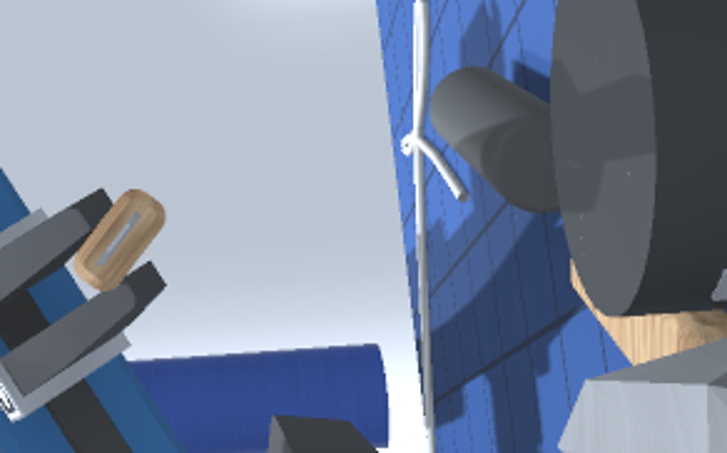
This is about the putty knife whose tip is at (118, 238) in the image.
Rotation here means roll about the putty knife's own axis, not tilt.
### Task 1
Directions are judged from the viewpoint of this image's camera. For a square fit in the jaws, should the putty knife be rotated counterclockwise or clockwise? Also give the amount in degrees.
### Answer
Clockwise, 19.5°
